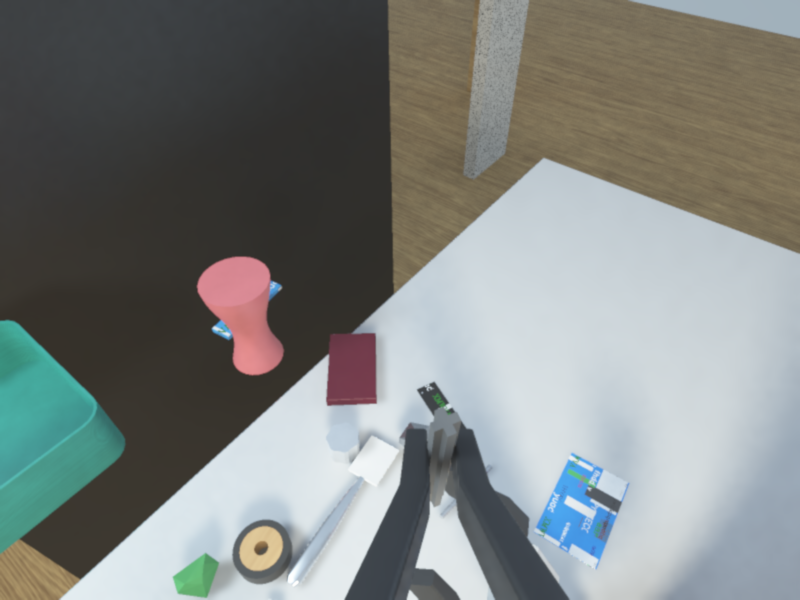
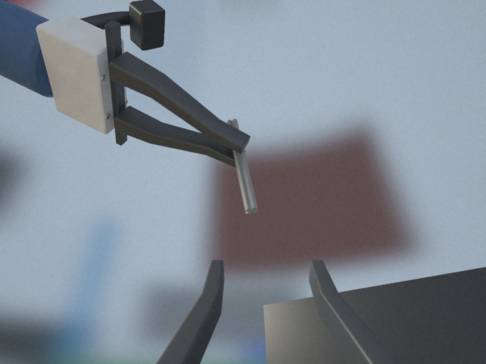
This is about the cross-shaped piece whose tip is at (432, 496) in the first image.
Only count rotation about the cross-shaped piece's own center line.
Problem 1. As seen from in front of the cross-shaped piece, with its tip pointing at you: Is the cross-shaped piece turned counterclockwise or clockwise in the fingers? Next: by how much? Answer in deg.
23° clockwise
